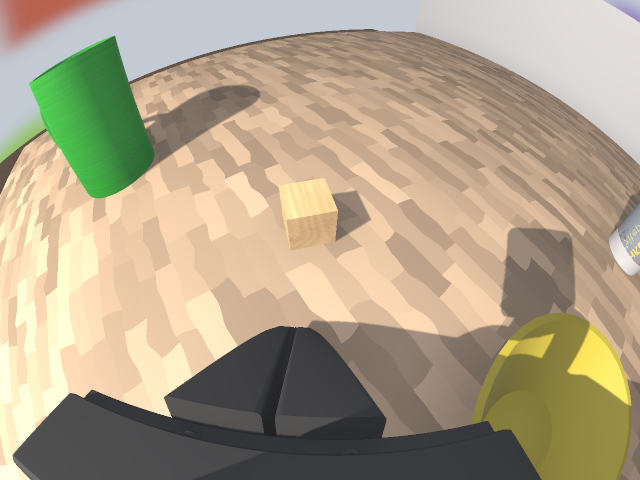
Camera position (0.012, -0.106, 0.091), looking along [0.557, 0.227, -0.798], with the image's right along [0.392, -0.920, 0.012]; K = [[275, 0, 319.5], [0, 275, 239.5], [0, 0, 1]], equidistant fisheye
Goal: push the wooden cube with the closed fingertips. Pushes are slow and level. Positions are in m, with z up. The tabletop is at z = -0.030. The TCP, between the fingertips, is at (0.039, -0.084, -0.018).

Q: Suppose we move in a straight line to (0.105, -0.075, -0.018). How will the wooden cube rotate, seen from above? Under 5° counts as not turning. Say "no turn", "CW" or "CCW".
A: CCW
